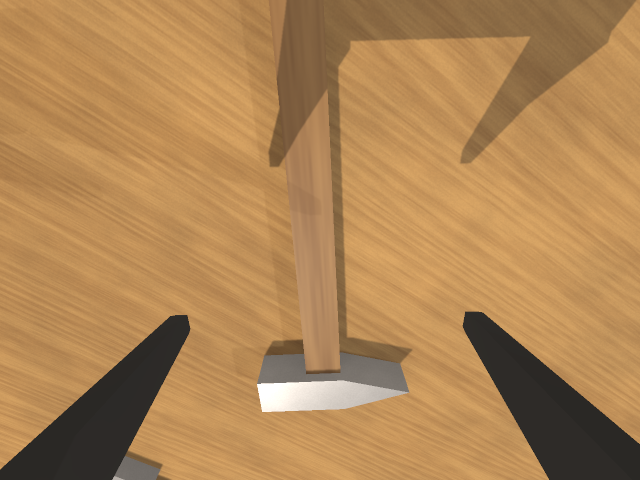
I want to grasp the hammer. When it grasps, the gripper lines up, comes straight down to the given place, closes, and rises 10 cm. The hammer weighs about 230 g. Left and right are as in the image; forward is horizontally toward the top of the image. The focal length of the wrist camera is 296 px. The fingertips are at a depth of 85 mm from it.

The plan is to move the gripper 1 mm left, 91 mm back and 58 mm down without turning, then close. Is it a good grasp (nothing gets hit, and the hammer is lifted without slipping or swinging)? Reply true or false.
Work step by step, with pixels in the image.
Open fingertips: [254, 389] and [390, 388]
Their height above the table: 8 mm
Way in: clear.
The fingers overlap it by 13 mm from their tips.
They meet a corner or a slope.
That's too steep for friction to hold.
Answer: false

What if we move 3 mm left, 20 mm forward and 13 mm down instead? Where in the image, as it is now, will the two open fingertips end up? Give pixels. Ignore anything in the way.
[187, 242] and [445, 238]

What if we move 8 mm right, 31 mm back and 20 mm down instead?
[244, 355] and [447, 353]

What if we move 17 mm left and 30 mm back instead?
[150, 397] and [393, 395]

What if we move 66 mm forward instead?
[137, 57] and [520, 47]
